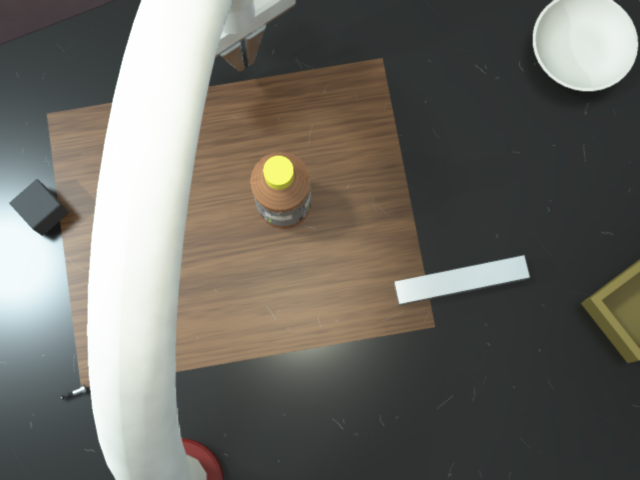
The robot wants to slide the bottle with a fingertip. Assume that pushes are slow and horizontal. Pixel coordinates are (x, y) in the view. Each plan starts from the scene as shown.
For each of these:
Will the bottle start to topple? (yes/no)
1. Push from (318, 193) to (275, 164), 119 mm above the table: yes
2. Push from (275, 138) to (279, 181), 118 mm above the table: yes
